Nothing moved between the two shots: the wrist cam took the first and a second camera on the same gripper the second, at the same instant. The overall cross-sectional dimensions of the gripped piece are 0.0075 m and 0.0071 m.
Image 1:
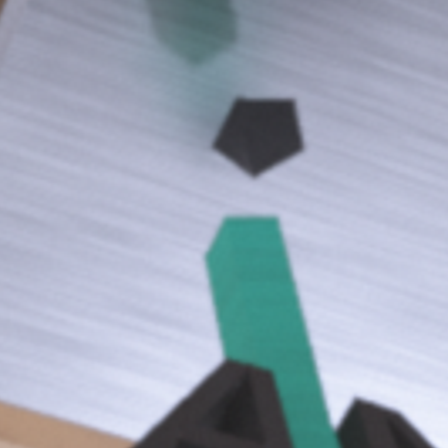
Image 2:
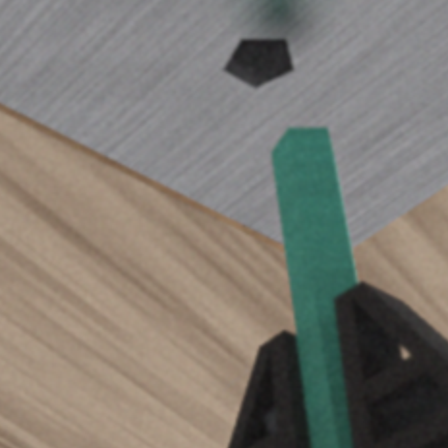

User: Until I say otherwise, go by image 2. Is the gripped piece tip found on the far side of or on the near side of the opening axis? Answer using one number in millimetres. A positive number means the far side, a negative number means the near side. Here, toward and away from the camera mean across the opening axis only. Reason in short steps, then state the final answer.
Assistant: Image 2: leading end at (303, 145), opening at (259, 61)
Image 1: leading end at (247, 246), opening at (260, 134)
Let g be the gap along the axis, d the offset away from image 2's camera, and s the offset to the right in image 2
s ≈ 3.6 mm
In image 2 it looks 10.4 mm out along the axis: 0.7 g + 0.71 d - 0.01 s = 10.4
In image 1 it looks -3.5 mm across the axis (right is positive): -0.98 d + 0.2 s = -3.5
Solving: g = 10.5 mm, d = 4.3 mm
Answer: +4.3
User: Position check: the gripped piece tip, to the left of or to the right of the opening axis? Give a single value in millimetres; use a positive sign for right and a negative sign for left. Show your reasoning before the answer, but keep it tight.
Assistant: Leading end at (303, 145), opening at (259, 61)
Gap along the axis ≈ 10.5 mm
Pushed straight in, it lands at (293, 81)
Its miss has a component of 30.0 px right
Scale that way ≈ 8.35 px/mm
Offset = 30.0 / 8.35 = 3.6 mm
Answer: +3.6
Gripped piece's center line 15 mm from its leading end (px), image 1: (270, 345)
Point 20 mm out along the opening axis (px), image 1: (291, 254)
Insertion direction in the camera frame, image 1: [0.00, -0.59, 0.80]
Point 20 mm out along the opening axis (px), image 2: (278, 190)
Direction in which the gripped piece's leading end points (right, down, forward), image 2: [0.00, -0.74, 0.67]
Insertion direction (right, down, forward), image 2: [0.00, -0.74, 0.67]
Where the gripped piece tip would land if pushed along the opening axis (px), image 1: (233, 185)
